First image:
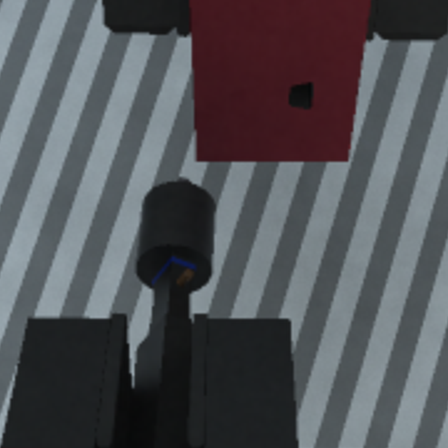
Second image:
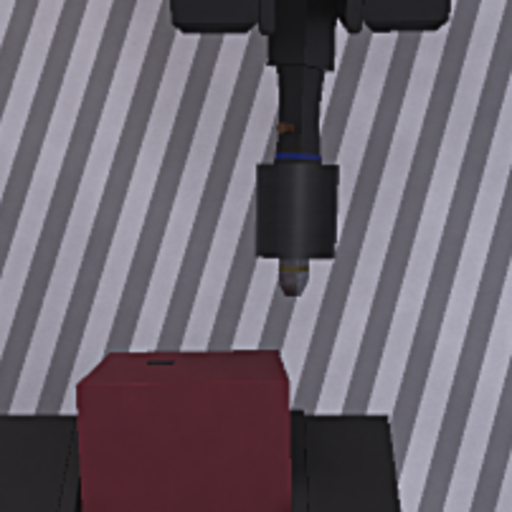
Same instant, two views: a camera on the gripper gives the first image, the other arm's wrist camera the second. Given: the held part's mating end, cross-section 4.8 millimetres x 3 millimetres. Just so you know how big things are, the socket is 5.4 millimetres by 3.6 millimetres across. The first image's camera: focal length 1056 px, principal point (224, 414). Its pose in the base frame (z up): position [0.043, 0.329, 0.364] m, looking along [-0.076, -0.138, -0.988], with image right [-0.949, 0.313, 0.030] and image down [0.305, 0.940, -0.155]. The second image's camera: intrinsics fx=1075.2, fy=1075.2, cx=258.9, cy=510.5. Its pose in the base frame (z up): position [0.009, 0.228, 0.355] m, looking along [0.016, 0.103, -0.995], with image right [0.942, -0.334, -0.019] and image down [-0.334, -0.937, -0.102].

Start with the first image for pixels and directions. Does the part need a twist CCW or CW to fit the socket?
It needs a 29° twist CCW.
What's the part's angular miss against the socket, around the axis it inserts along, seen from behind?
29 degrees clockwise
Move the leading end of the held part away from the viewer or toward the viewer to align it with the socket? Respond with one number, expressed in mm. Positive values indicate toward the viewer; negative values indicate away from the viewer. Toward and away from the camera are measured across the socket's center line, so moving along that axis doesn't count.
10
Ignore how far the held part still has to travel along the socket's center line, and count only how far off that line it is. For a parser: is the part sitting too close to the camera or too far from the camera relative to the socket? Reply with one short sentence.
It is too far from the camera.
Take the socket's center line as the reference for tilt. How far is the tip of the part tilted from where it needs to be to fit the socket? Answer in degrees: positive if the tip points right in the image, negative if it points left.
+2°
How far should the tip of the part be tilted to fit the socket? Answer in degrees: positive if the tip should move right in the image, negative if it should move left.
-2°
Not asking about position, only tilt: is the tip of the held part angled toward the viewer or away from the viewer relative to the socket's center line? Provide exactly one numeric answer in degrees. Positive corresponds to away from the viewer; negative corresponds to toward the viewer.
3
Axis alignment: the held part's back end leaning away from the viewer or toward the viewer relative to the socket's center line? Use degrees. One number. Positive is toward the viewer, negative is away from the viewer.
3
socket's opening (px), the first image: (301, 96)
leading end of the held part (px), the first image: (181, 182)
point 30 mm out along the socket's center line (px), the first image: (308, 254)
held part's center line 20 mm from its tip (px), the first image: (172, 282)
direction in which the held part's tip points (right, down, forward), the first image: [0.04, -0.85, 0.53]
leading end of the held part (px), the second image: (293, 296)
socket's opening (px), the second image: (161, 362)
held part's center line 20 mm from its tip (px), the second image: (298, 146)
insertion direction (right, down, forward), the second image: [0.01, 0.97, 0.25]
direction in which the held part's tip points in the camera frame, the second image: [-0.02, 0.96, 0.29]
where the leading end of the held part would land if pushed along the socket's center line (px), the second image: (294, 352)
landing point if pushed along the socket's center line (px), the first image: (182, 144)
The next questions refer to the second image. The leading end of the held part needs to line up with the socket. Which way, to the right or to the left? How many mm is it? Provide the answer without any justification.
18 mm left
